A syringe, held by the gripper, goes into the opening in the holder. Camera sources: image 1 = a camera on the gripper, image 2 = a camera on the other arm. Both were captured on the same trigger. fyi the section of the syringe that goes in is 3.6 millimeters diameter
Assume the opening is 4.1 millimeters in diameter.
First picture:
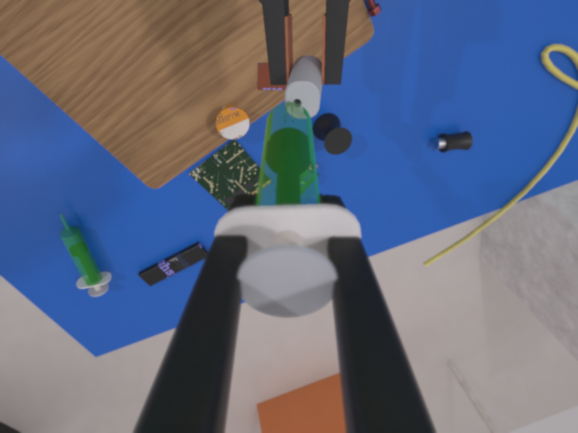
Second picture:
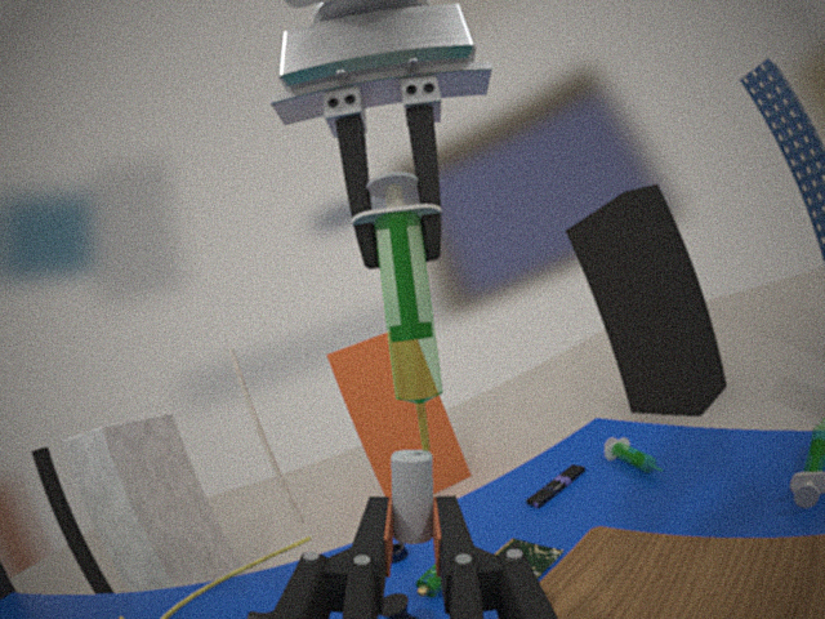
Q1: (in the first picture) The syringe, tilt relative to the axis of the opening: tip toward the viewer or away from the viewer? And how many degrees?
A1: away, 5 degrees

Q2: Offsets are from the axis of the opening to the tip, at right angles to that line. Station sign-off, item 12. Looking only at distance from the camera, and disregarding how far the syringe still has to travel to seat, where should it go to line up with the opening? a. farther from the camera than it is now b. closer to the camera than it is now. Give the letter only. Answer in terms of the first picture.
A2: b
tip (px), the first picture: (289, 104)
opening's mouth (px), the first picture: (297, 103)
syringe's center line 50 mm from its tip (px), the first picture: (288, 155)
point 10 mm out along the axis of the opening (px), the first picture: (294, 112)
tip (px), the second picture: (426, 450)
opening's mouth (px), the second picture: (417, 454)
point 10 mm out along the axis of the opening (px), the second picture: (417, 429)
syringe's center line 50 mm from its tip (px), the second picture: (410, 326)
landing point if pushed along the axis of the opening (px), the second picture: (426, 453)
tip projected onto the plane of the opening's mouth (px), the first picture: (289, 102)
